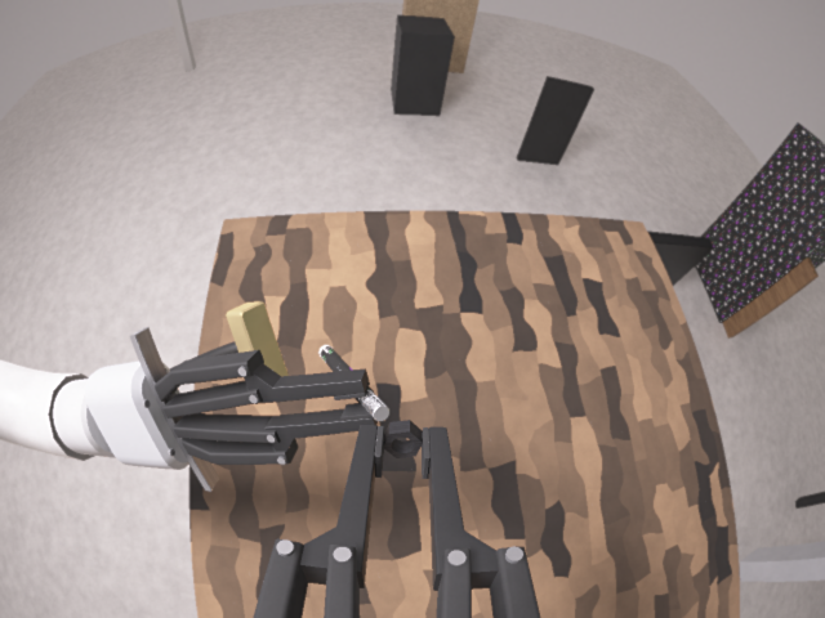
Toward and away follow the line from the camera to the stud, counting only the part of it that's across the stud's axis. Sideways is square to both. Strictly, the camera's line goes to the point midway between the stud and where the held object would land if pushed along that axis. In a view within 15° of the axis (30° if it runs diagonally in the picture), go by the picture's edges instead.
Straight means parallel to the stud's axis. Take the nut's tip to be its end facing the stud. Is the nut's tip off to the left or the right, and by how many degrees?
The right, 29.1°

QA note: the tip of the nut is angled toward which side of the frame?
Right

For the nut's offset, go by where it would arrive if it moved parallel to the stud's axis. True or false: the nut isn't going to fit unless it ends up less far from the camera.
False
